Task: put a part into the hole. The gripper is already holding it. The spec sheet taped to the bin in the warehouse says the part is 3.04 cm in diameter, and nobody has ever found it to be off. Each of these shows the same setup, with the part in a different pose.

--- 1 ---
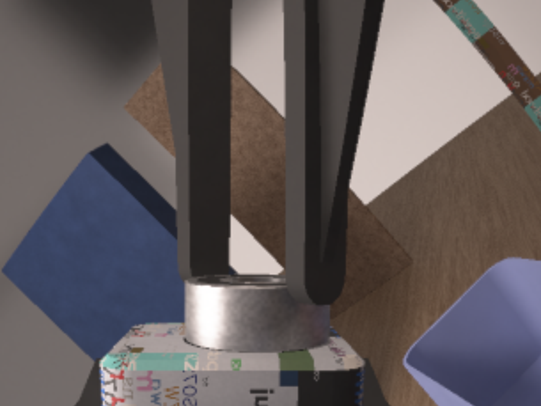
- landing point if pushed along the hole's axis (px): (257, 337)

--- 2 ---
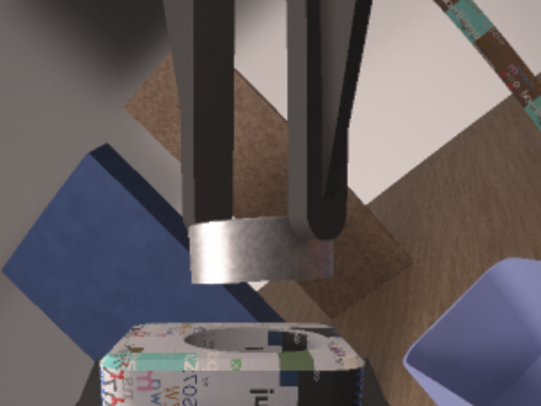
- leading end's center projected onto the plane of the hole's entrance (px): (262, 335)

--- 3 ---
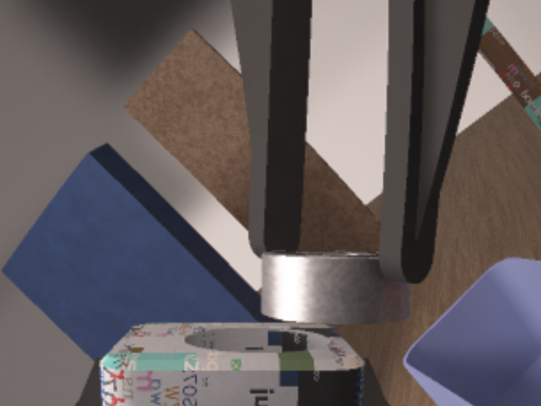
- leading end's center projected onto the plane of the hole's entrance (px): (334, 341)

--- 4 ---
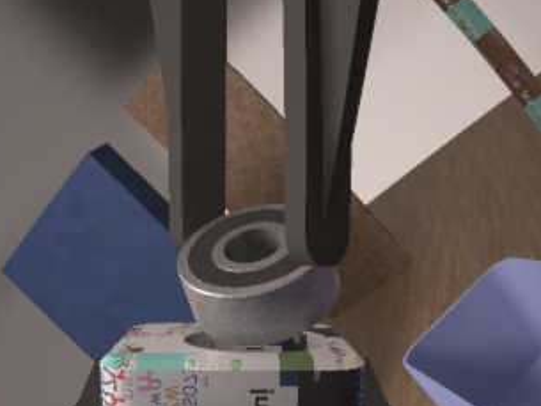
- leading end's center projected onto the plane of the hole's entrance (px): (265, 341)

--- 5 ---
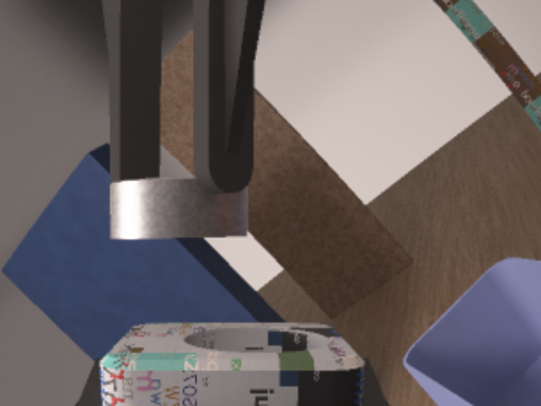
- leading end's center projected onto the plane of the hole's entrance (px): (180, 329)

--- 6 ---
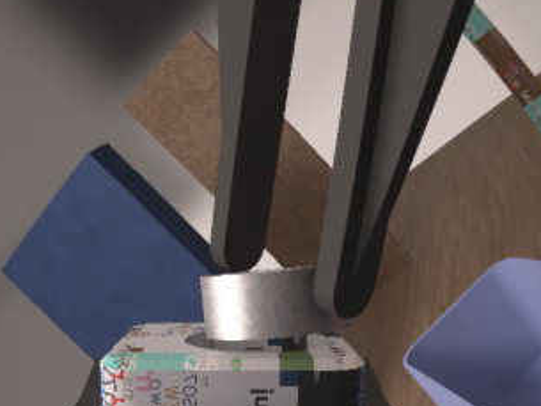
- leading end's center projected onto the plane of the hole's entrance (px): (280, 342)

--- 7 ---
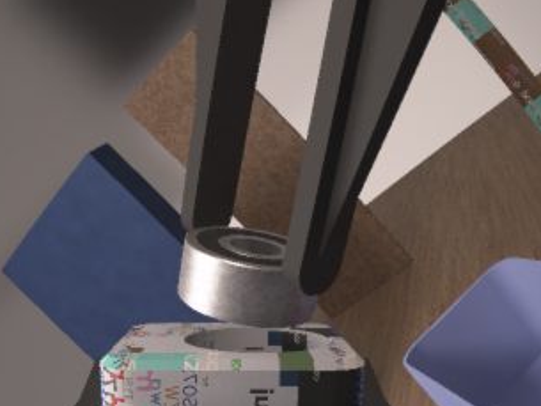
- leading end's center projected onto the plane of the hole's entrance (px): (246, 332)

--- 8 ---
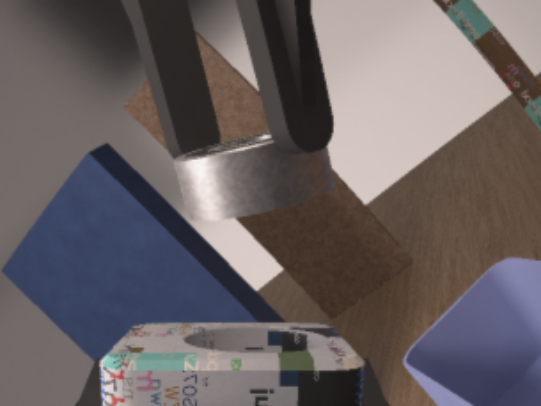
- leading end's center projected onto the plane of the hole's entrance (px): (260, 339)
